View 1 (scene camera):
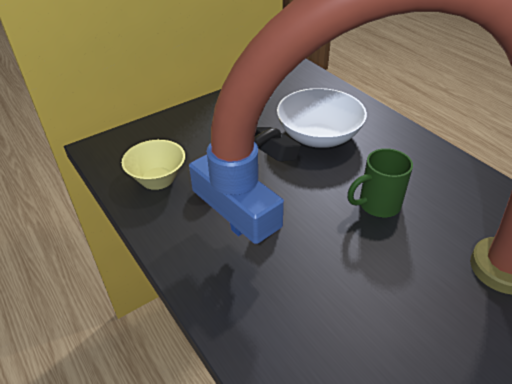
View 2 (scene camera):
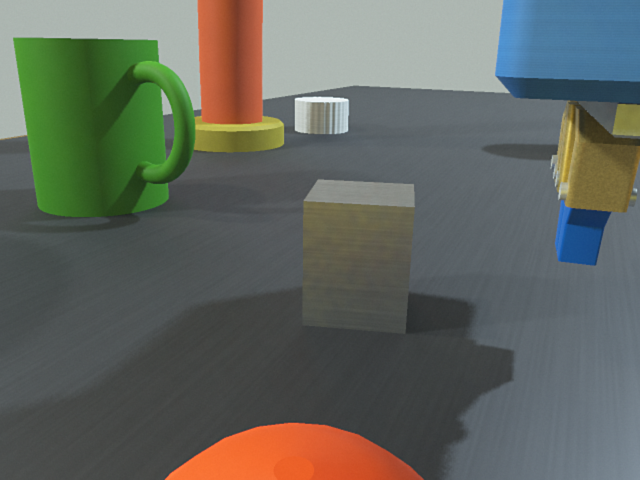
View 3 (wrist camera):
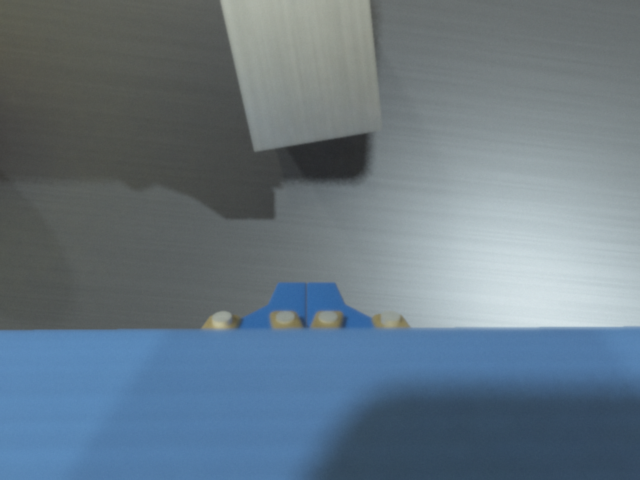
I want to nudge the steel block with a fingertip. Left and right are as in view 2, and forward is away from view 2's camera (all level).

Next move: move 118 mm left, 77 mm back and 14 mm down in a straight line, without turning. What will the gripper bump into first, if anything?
Nothing
